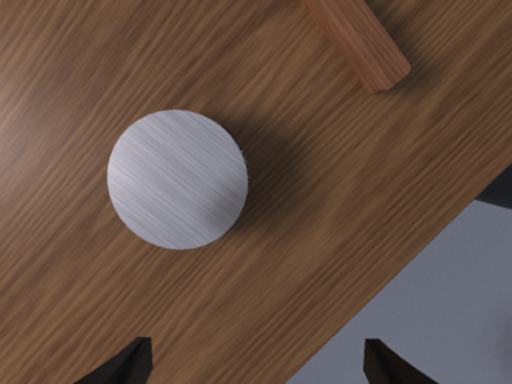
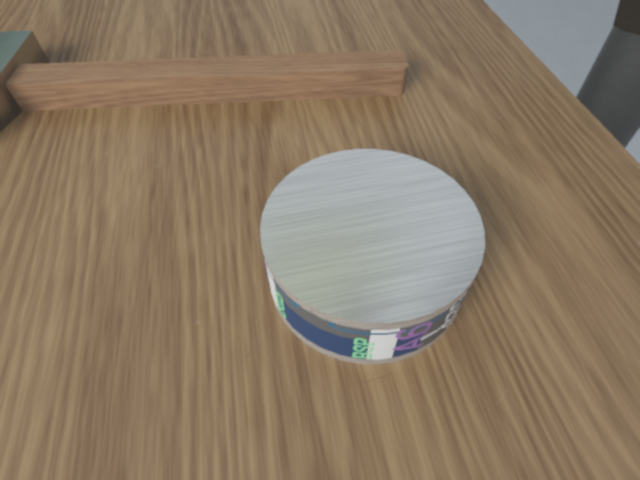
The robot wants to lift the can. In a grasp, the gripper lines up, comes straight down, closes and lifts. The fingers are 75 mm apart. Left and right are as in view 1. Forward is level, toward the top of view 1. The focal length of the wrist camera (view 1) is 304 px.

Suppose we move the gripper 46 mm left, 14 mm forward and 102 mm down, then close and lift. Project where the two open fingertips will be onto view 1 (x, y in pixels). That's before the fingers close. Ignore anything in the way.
(134, 232) and (244, 233)

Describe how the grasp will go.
It slips out as the fingers close.

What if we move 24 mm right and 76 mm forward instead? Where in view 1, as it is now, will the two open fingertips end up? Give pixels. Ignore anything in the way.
(215, 136) and (453, 137)
